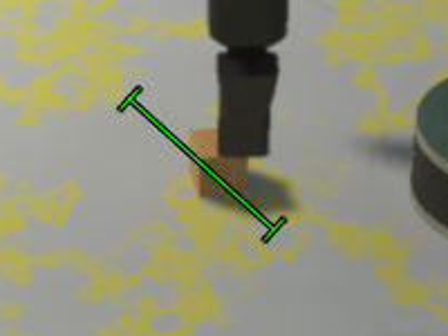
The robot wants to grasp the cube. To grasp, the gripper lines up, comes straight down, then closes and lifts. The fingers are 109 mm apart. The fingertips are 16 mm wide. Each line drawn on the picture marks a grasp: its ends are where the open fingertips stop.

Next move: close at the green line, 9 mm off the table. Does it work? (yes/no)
yes
